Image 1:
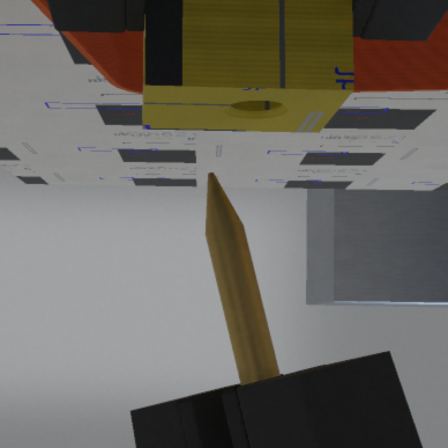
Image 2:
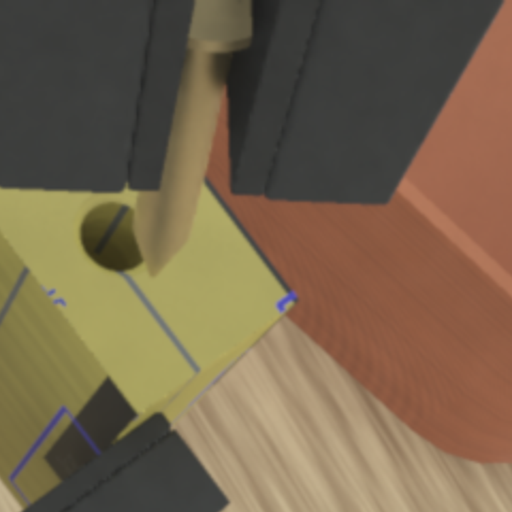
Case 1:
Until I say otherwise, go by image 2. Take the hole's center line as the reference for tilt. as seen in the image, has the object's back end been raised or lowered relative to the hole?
it's been raised.
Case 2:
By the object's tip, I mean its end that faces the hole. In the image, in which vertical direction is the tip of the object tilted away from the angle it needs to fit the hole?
Down
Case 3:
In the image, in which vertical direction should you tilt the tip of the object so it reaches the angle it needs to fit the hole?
Up
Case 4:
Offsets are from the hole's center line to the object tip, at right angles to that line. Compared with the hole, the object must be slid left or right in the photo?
Left
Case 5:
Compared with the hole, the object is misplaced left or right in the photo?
Right
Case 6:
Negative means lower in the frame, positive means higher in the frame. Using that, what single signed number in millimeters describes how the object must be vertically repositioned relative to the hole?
+7.5 mm
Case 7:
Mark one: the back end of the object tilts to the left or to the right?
left
